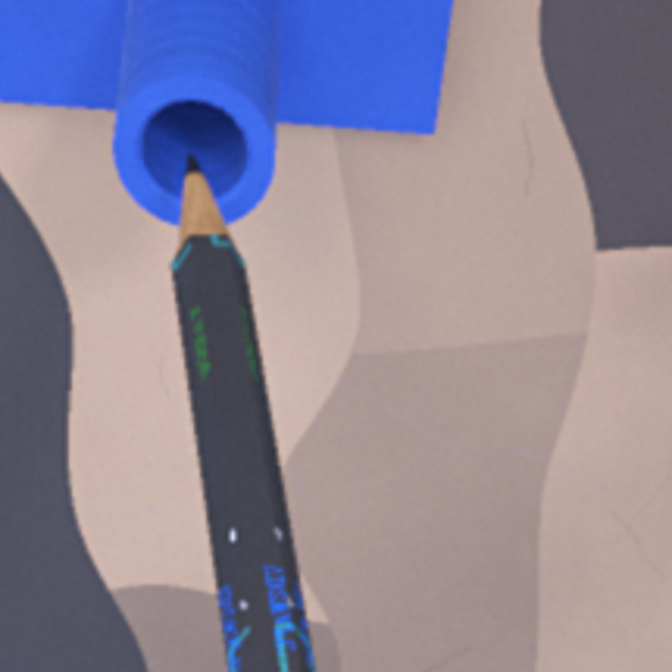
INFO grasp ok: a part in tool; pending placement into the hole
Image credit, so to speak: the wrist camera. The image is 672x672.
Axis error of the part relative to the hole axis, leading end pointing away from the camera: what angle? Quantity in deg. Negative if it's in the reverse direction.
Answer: -1
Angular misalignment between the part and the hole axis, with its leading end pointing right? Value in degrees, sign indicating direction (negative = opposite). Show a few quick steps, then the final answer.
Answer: Leading end at (191, 157)
50 mm back along its center line: (242, 482)
If it were straight, that would be at (168, 468)
The difference has a component of 74.8 px right
At about 10.13 px/mm, that's 74.8 / 10.13 = 7.4 mm
Its rear end leans asin(7.4 / 50) = 9° that way, so its leading end points left
Answer: -9
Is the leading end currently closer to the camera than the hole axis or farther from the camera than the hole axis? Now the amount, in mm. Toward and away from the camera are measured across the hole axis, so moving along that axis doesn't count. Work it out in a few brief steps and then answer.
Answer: Leading end at (191, 157), hole at (194, 156)
Gap along the axis ≈ 3.2 mm
Pushed straight in, it lands at (192, 140)
Its miss has a component of 15.3 px closer to the camera
Scale that way ≈ 8.17 px/mm
Offset = 15.3 / 8.17 = 1.9 mm
Answer: Closer, 1.9 mm
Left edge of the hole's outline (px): (140, 148)
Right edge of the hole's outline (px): (247, 163)
